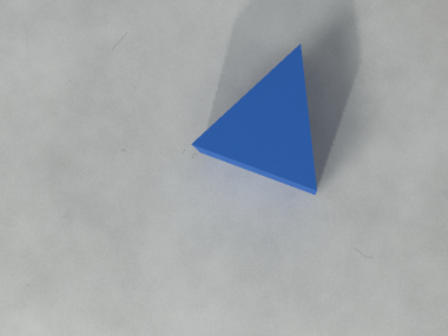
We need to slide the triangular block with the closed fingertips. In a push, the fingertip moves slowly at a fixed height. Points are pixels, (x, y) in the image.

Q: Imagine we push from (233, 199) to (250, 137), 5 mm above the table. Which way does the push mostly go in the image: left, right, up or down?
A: up

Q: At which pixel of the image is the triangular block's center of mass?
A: (270, 130)

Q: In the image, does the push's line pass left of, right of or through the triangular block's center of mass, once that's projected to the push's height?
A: Left of it

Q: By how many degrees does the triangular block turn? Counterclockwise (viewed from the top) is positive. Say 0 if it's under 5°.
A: -18
